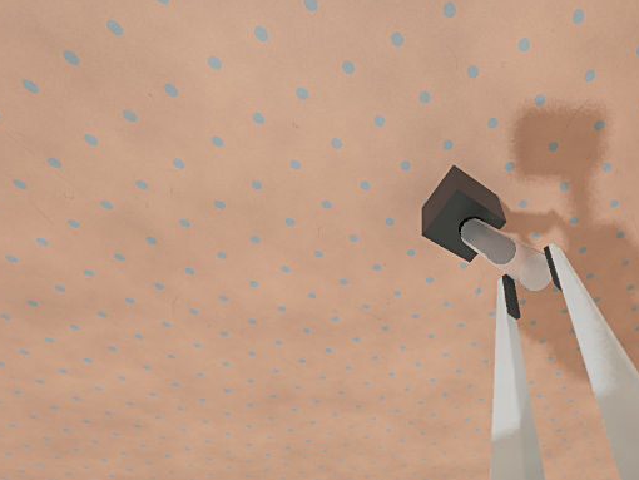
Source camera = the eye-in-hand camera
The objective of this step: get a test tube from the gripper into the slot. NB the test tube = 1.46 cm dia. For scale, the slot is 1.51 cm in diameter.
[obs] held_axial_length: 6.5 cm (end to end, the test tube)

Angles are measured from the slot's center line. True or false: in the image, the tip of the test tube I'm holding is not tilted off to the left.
False
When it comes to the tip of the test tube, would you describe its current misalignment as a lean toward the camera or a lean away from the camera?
Away
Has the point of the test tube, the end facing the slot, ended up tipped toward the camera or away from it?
Away from it
